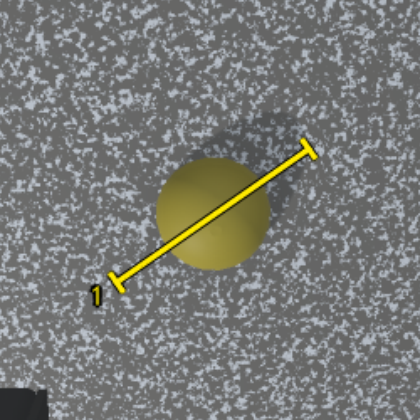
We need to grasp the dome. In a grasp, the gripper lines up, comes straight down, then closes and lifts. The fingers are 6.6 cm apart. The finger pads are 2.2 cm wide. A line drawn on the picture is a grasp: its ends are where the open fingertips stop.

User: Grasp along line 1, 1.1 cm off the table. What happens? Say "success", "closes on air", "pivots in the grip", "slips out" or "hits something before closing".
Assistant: slips out
